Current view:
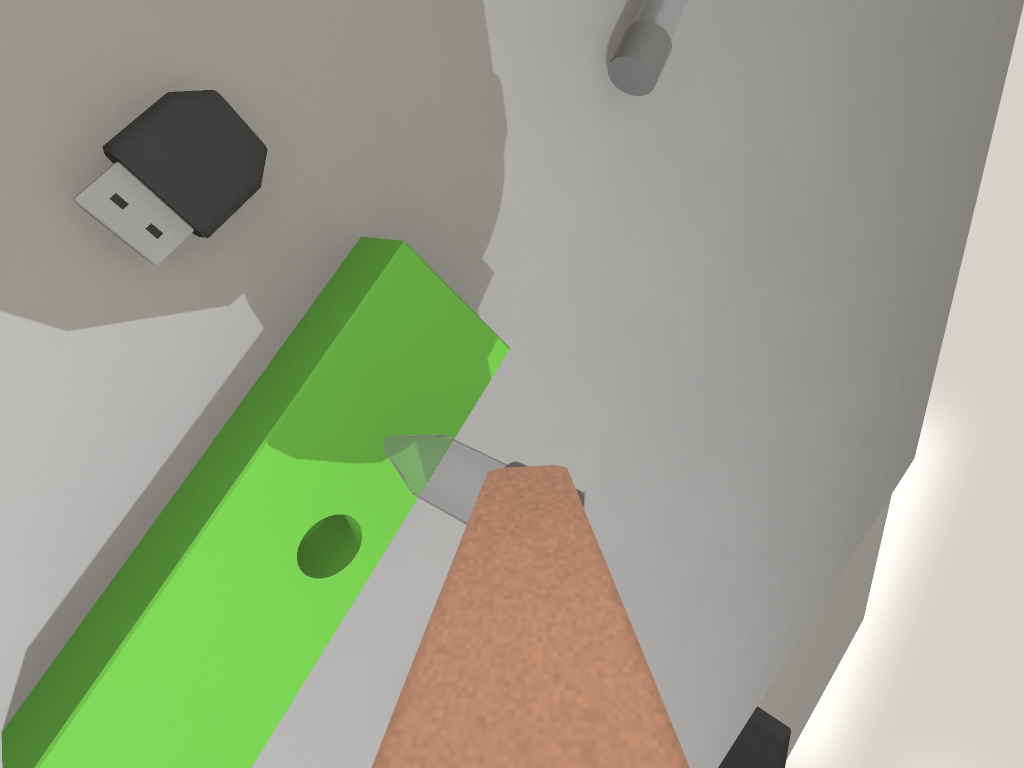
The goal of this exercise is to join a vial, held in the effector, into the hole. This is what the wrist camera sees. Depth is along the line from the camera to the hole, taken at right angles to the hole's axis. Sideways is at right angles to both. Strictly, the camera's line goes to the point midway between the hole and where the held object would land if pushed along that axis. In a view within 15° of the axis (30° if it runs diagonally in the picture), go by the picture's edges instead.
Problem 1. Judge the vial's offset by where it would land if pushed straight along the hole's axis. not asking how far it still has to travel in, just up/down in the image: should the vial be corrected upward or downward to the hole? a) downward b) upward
a

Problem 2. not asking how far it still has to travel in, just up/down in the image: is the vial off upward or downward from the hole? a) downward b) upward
b

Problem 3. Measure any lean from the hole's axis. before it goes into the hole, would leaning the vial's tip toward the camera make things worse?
yes
